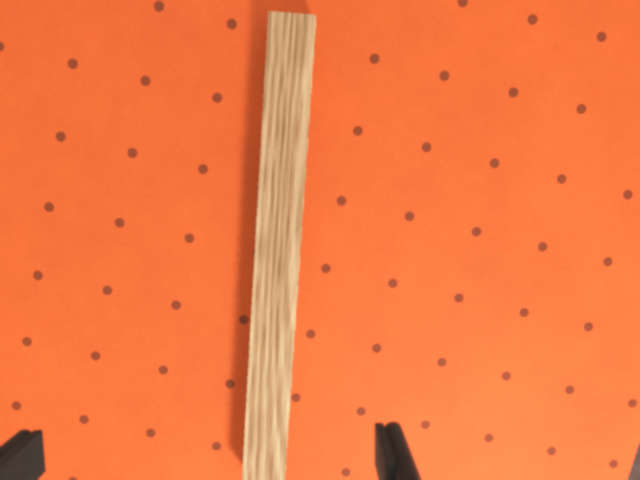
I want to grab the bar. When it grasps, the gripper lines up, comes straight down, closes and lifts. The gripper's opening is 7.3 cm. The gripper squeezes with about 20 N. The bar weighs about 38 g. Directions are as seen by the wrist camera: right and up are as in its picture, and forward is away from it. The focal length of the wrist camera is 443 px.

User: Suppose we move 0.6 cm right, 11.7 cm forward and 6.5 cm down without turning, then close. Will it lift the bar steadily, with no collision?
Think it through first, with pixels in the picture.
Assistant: Open fingertips: (206, 469) and (356, 465)
Their height above the table: 0.8 cm
Way in: clear.
The fingers overlap it by 0.7 cm from their tips.
Width at the pads: 1.9 cm
Once gripped, the pads press on it head-on.
Weight: about 38 g
Center of mass: (277, 262), 10.2 cm horizontally from the middle of where it's gripped
The pads can hold that.
Answer: Yes

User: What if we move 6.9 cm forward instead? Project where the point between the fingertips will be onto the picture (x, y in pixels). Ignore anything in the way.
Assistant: (255, 361)

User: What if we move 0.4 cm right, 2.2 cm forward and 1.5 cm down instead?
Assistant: (246, 465)
